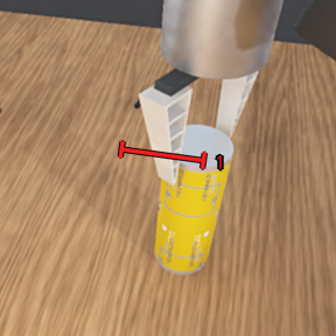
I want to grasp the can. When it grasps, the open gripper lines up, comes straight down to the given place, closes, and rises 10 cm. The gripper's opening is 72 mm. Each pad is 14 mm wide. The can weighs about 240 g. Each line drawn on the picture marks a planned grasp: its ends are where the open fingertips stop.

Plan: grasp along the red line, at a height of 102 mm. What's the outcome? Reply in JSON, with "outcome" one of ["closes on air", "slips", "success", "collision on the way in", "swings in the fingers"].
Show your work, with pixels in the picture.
Open fingertips: (121, 149) and (203, 160)
Way in: a finger hits the can at (210, 135).
Answer: {"outcome": "collision on the way in"}
